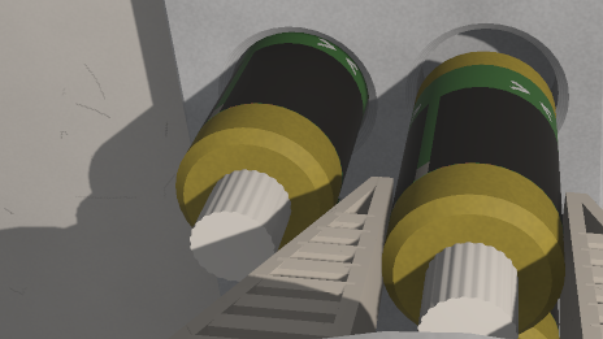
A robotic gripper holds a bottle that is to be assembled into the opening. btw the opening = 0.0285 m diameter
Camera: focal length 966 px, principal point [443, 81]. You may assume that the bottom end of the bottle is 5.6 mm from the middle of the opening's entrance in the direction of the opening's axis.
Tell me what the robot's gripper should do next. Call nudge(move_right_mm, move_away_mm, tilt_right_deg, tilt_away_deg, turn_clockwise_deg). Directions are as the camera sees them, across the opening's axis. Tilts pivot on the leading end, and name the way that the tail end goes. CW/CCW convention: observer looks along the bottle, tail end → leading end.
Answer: nudge(0.2, 0.3, 0, 0, 0)
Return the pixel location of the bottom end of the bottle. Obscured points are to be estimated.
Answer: [484, 110]
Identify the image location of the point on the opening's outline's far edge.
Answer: [482, 159]
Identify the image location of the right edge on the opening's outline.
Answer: [558, 103]
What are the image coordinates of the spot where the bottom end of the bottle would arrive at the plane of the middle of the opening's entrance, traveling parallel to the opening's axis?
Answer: [485, 97]
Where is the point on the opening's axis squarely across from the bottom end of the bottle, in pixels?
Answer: [485, 111]
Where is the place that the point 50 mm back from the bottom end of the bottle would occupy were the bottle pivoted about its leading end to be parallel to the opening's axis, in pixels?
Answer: [472, 272]
